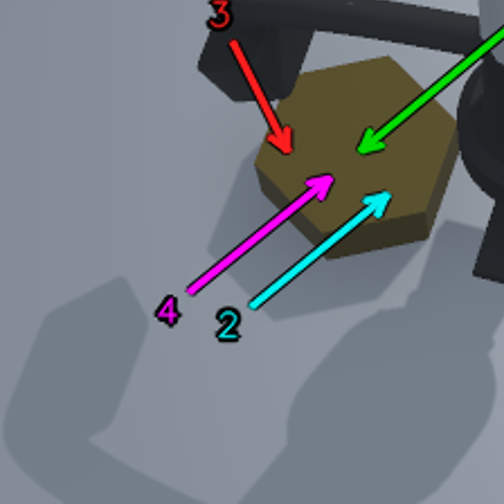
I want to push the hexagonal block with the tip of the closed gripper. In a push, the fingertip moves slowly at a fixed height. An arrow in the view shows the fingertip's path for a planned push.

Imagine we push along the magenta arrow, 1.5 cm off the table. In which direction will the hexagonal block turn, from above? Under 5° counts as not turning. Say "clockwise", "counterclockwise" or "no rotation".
no rotation
